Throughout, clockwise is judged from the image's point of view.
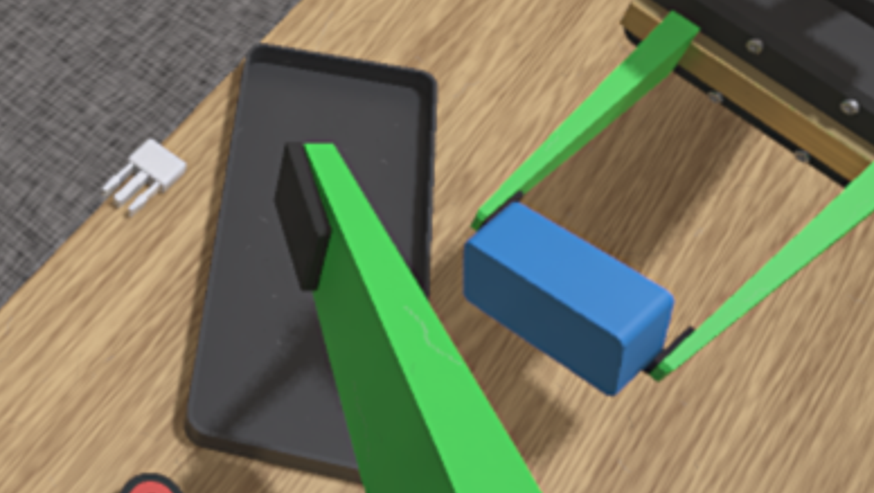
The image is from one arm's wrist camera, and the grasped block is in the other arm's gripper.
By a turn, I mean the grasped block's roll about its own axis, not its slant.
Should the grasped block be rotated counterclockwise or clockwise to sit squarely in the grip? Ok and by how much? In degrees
15.6° clockwise
